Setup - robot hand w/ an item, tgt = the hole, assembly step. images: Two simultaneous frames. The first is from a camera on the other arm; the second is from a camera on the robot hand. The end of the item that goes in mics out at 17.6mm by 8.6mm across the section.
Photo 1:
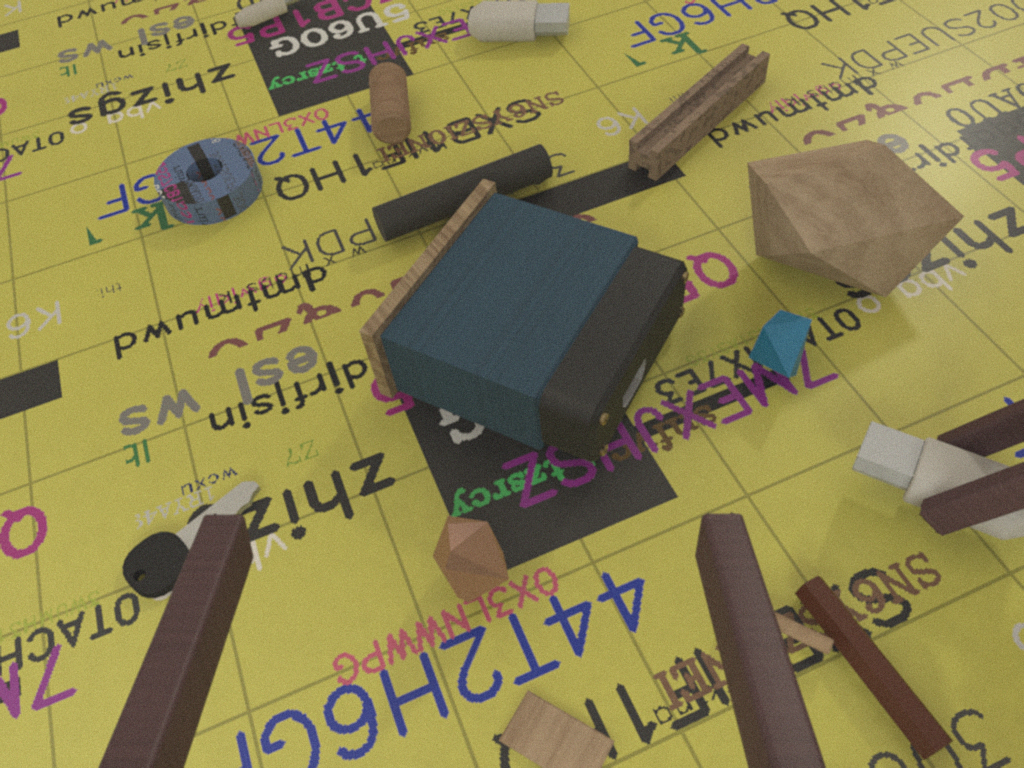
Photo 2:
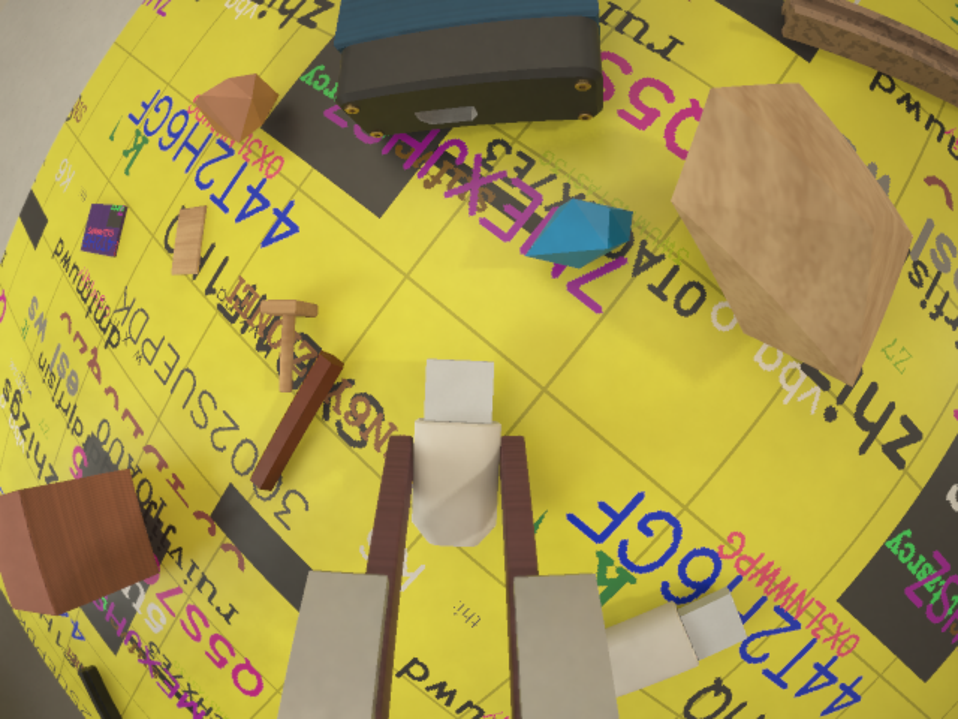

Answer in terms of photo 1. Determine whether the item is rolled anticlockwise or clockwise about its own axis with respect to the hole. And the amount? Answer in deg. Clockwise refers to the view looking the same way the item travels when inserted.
13.3 degrees clockwise

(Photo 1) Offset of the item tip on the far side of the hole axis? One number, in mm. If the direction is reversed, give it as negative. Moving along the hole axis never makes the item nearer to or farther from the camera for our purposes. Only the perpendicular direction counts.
2.0

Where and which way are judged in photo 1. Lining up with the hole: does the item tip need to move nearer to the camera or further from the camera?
Nearer
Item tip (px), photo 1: [860, 447]
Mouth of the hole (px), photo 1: [634, 385]
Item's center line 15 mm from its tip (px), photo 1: [910, 466]
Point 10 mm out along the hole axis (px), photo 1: [661, 395]
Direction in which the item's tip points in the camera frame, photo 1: [-0.86, -0.35, 0.37]
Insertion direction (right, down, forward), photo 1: [-0.87, -0.35, 0.34]
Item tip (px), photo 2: [460, 360]
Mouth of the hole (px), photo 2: [447, 115]
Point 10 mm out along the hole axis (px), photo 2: [446, 145]
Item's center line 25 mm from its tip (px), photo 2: [456, 452]
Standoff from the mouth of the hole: 72.9 mm
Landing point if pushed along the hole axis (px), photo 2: [466, 110]
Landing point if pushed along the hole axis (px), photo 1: [642, 367]
